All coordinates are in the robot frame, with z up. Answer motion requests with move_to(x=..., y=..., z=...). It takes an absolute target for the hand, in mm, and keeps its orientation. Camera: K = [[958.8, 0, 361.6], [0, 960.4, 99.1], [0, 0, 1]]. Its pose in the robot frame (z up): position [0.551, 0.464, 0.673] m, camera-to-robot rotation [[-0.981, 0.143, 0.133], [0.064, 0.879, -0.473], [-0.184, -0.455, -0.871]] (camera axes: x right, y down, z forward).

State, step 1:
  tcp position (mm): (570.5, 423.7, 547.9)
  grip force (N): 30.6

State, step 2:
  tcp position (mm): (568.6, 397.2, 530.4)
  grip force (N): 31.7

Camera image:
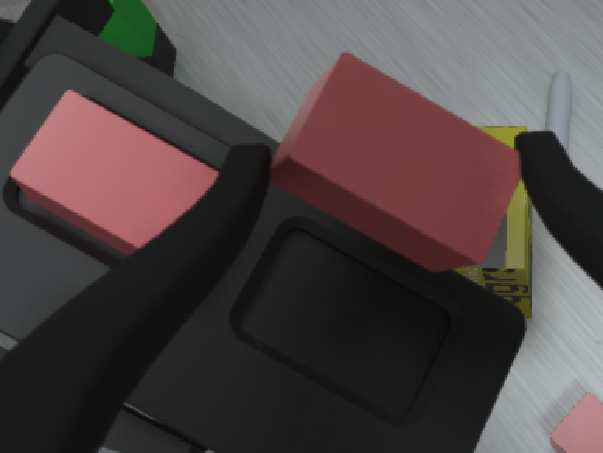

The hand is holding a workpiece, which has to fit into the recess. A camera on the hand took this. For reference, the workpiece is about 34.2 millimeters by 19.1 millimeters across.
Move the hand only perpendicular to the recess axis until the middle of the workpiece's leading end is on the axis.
move_to(x=570.3, y=417.7, z=526.9)
